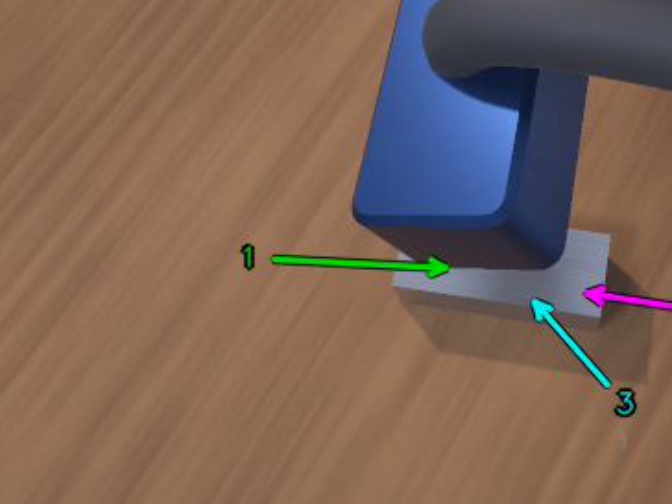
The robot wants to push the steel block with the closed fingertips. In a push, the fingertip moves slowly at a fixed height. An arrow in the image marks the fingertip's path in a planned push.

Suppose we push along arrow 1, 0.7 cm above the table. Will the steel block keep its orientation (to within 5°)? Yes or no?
Yes
